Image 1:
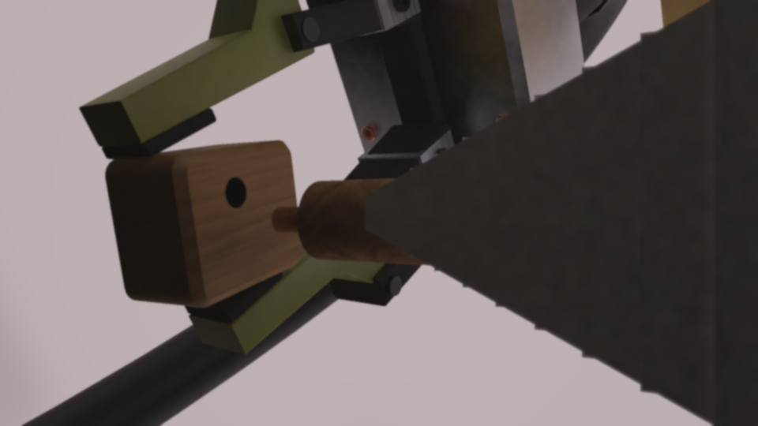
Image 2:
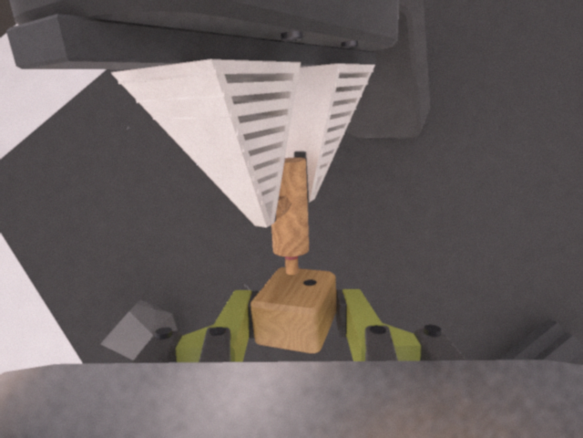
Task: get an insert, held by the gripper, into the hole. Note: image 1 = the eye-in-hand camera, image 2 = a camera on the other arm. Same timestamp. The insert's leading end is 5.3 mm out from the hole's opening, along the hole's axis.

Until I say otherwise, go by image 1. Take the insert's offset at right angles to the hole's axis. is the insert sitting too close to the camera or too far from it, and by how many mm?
too far from the camera, 4.4 mm
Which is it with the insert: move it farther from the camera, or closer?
Move it closer to the camera, 4.4 mm.
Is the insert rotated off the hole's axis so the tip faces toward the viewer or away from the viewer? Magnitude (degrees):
3° away
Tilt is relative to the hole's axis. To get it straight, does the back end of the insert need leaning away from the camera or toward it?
Away from the camera
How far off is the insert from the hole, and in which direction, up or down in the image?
4.4 mm down
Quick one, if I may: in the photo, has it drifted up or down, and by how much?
Down, 4.4 mm
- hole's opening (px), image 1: (236, 192)
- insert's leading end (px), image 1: (279, 219)
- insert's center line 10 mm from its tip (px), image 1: (330, 220)
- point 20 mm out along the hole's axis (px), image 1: (342, 190)
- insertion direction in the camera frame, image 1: [-0.88, 0.00, 0.47]
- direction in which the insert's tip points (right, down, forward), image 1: [-0.86, 0.00, 0.51]
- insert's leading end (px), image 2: (292, 272)
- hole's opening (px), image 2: (310, 282)
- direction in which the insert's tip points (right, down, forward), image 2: [0.05, 0.96, 0.29]
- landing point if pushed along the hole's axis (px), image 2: (293, 285)
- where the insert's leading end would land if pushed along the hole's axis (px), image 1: (254, 219)
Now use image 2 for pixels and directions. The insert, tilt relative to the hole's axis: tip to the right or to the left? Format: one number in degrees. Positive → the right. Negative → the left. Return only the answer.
-1
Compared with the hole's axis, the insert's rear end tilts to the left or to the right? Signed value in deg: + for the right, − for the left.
+1
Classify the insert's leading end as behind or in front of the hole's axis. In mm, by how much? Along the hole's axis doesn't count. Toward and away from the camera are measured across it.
1.6 mm in front
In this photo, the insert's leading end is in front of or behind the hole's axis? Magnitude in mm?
1.6 mm in front
